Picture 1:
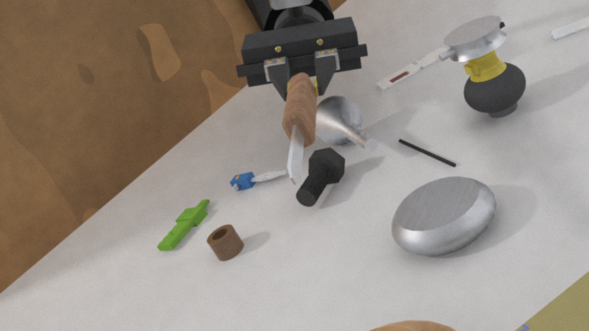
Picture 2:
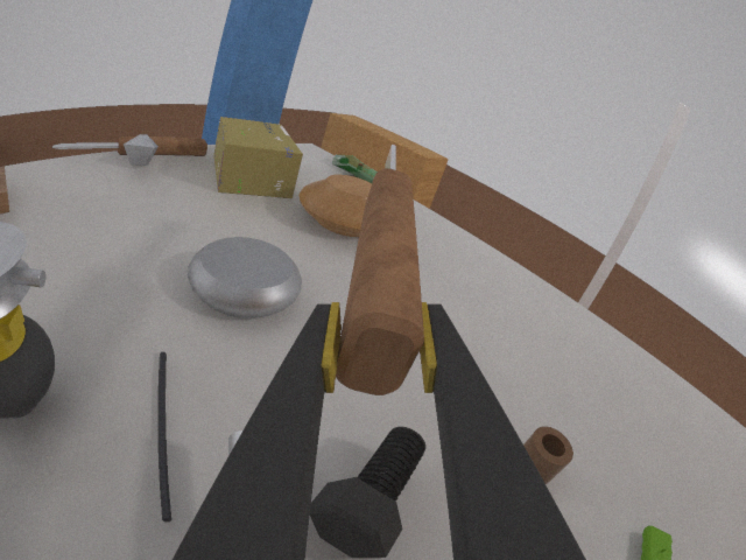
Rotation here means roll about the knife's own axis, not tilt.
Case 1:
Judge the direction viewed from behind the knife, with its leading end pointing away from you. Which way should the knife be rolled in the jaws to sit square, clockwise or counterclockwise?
counterclockwise
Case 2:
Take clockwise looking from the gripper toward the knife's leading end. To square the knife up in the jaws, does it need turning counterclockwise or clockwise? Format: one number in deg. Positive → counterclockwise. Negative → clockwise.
17
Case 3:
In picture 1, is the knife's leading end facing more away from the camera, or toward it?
toward
